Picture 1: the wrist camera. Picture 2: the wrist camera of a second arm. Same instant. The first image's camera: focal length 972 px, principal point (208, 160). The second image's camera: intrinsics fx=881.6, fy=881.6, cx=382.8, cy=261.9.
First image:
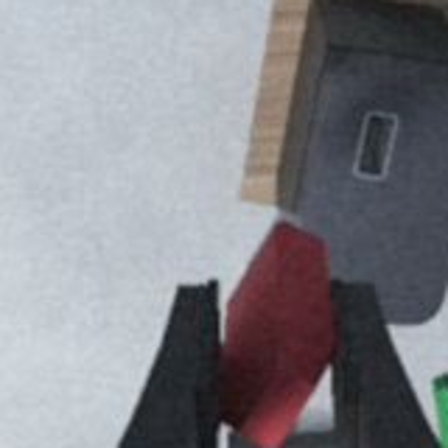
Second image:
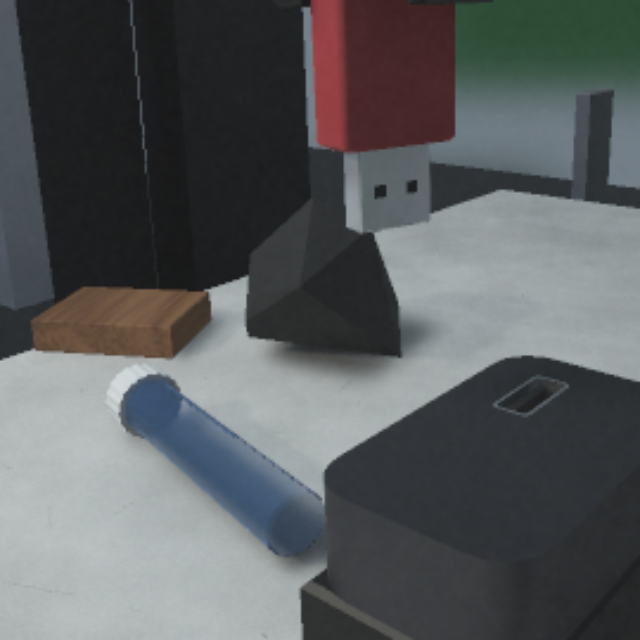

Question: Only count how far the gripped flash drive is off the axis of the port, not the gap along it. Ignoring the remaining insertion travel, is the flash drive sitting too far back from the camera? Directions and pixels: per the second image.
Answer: Yes.
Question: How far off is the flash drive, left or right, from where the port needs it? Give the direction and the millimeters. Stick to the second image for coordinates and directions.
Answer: 21 mm left
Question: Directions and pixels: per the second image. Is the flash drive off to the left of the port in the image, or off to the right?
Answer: It's off to the left.
